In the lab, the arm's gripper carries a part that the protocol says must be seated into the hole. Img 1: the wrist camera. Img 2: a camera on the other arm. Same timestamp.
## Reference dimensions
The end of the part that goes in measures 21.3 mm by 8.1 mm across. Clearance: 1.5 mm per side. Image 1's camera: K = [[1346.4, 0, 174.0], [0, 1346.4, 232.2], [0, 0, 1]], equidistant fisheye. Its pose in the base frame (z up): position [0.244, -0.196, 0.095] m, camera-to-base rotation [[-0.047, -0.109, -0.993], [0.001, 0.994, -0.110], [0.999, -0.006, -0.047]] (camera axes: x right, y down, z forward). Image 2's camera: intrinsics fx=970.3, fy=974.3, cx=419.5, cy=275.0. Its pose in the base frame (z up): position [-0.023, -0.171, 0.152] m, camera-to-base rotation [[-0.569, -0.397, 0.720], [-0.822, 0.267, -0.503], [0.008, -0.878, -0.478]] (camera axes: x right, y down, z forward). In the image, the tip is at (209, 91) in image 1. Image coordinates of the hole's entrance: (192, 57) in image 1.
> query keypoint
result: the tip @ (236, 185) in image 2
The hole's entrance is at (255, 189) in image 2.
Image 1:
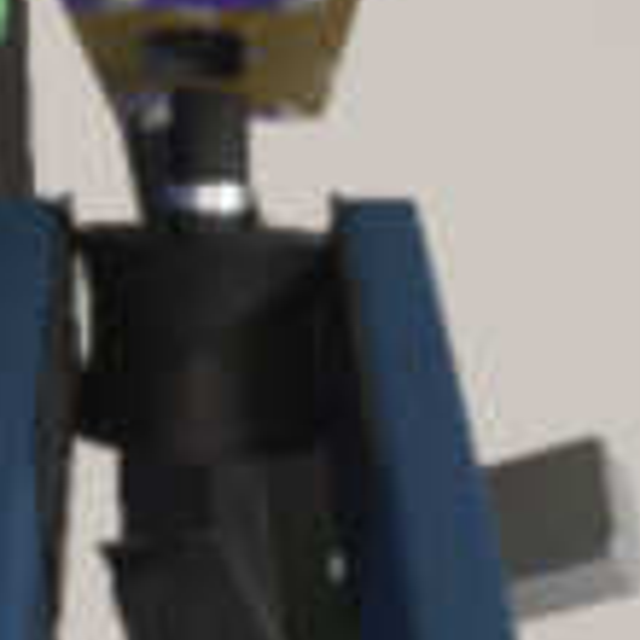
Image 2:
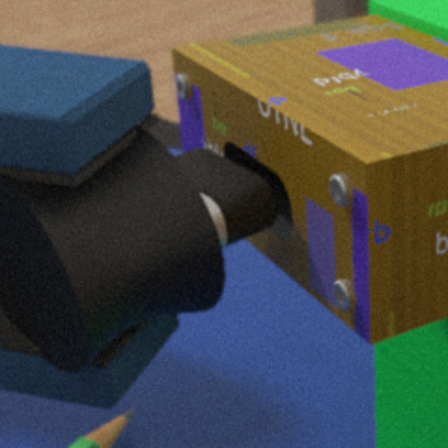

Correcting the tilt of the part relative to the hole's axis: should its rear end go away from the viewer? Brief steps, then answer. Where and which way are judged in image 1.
If it were straight, the part would be seen about 78° from end-on
It's seen about 88° from end-on
Its rear end leans 88 - 78 = 10° away from the viewer, so its tip points toward the viewer
So: No
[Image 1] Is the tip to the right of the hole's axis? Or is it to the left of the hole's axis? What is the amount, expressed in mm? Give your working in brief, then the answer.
Tip at (209, 91), hole at (192, 57)
Gap along the axis ≈ 3.5 mm
Pushed straight in, it lands at (209, 59)
Its miss has a component of 17.2 px to the right
Scale that way ≈ 9.59 px/mm
Offset = 17.2 / 9.59 = 1.8 mm
So: 1.8 mm right
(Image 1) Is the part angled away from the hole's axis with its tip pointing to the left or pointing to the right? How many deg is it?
2° right
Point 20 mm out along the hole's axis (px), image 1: (192, 249)
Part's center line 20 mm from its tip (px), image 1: (202, 282)
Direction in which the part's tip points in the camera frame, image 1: [0.03, -1.00, -0.07]
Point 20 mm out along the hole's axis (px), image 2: (132, 220)
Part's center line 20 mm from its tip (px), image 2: (120, 230)
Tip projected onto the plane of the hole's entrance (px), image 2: (256, 180)
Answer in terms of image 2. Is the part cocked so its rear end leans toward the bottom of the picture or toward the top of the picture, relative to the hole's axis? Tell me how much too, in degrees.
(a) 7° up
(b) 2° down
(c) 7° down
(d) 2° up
c
